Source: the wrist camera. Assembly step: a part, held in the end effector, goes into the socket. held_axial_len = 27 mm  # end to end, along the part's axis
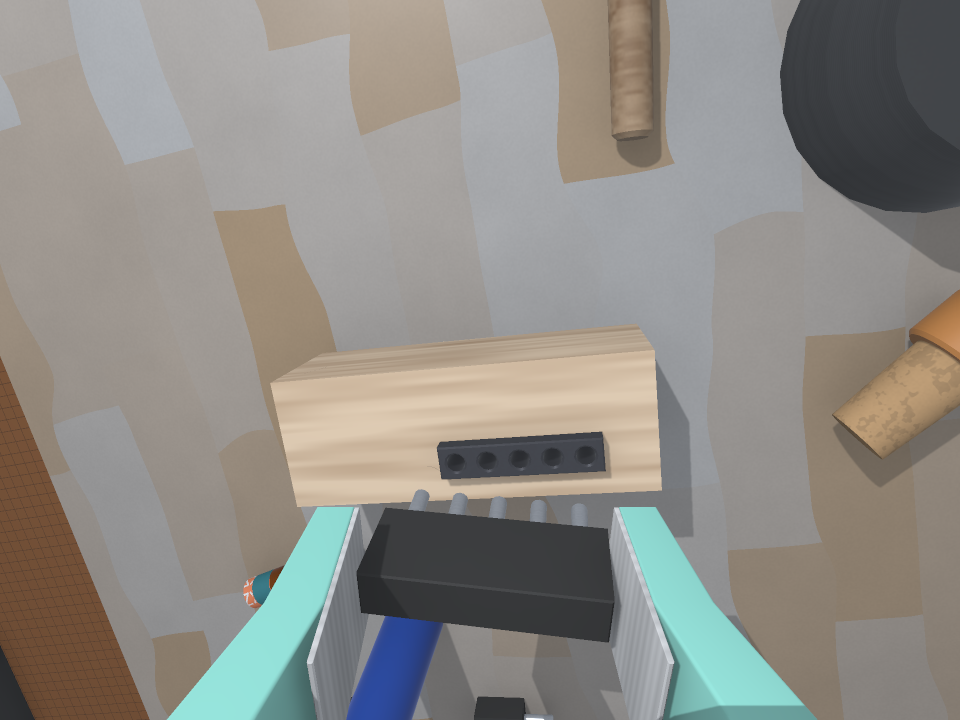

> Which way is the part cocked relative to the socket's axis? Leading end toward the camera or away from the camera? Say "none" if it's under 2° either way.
Toward

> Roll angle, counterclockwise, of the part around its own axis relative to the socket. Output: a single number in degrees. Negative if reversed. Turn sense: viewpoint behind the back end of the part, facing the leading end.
-9

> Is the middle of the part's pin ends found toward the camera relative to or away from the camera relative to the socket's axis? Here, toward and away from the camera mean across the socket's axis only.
Toward

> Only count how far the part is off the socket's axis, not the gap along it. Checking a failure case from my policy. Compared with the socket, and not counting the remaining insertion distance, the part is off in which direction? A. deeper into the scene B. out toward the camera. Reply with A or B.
B
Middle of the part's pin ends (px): (499, 502)
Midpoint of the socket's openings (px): (519, 460)
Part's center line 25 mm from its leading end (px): (482, 599)
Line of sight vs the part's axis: 39°
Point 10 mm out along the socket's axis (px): (516, 478)
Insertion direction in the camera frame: [0.14, -0.25, 0.96]
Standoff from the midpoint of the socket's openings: 24.4 mm
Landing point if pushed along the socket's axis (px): (510, 454)
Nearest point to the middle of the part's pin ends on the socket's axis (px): (510, 509)
